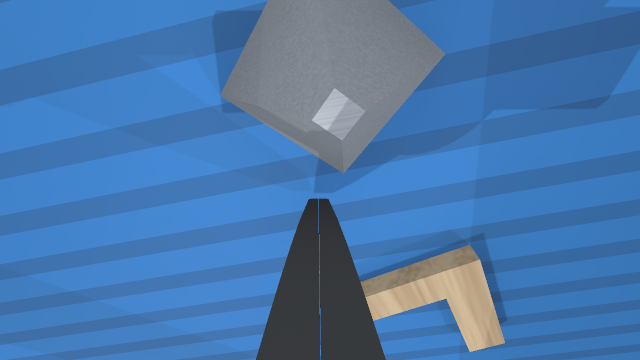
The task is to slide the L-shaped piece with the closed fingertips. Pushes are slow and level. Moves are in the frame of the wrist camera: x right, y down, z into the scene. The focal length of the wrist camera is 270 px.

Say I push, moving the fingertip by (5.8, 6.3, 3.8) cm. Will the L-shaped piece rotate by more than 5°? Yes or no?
Yes
